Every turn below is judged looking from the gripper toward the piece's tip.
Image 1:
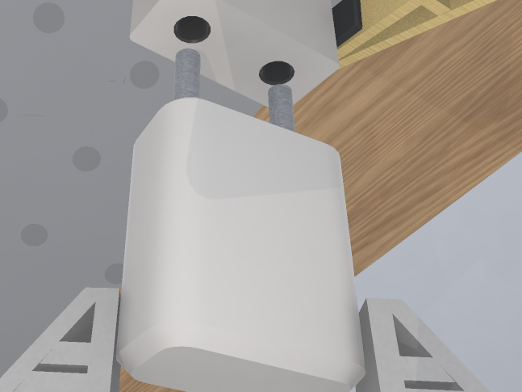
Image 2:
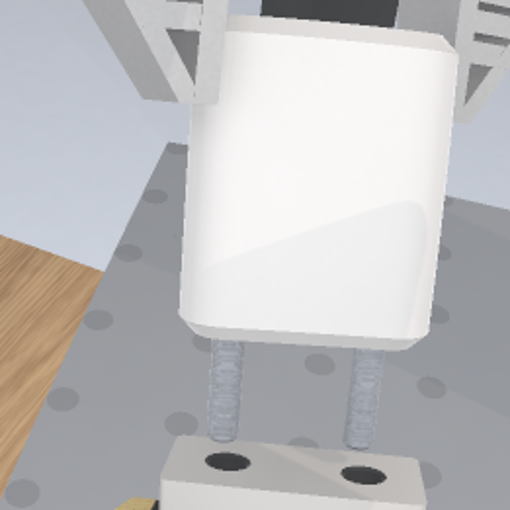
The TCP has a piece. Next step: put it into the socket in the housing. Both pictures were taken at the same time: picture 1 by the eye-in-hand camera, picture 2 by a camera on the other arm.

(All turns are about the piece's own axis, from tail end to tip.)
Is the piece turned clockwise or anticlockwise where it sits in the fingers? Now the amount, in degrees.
Clockwise, 27 degrees
